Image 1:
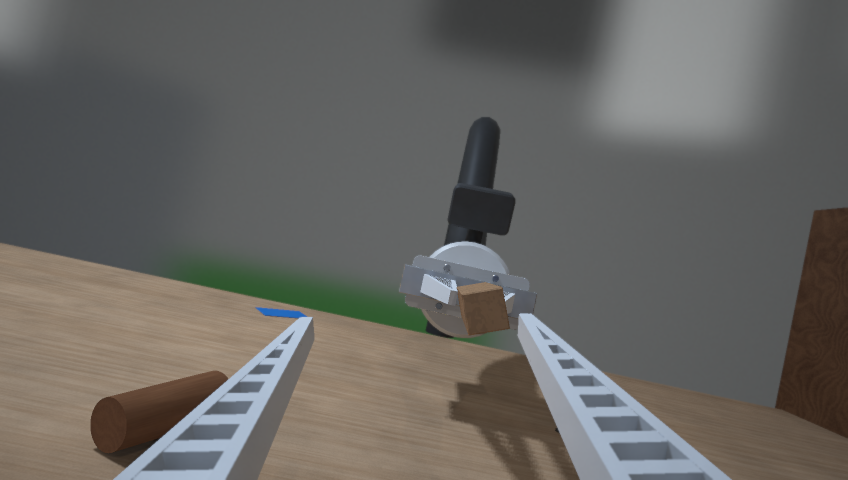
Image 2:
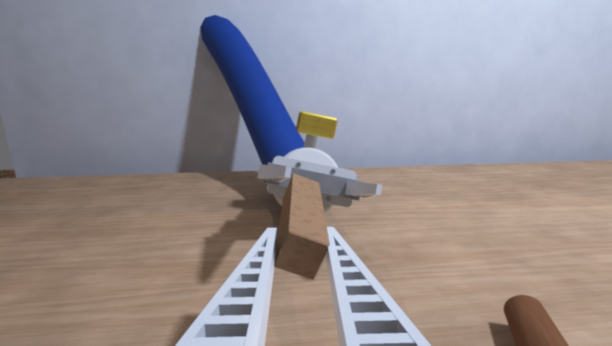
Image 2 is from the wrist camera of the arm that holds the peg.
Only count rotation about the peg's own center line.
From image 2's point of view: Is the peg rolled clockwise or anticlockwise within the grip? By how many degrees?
Clockwise, 22°
